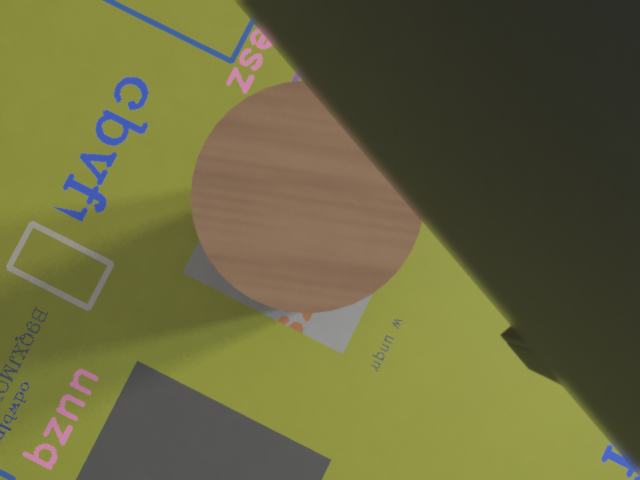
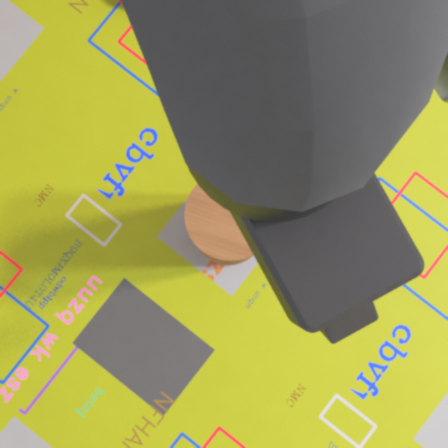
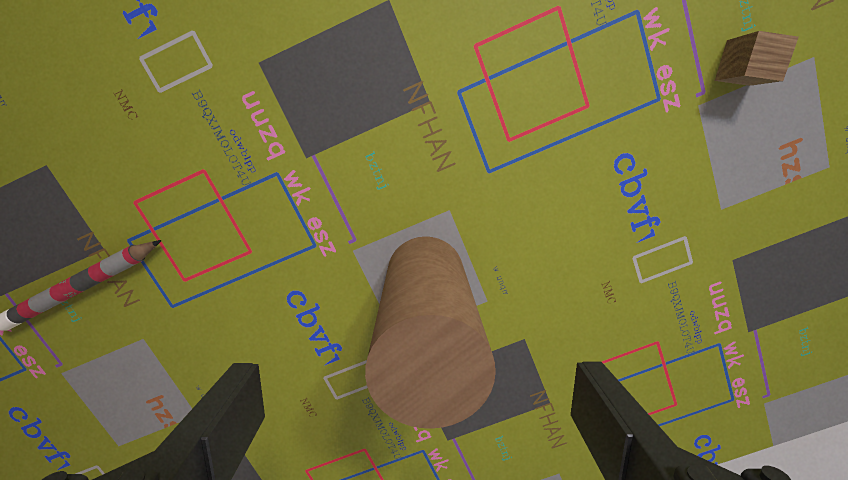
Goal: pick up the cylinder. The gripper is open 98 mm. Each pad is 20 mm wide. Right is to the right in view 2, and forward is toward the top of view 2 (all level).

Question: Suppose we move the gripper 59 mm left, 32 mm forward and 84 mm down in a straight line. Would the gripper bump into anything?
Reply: Yes
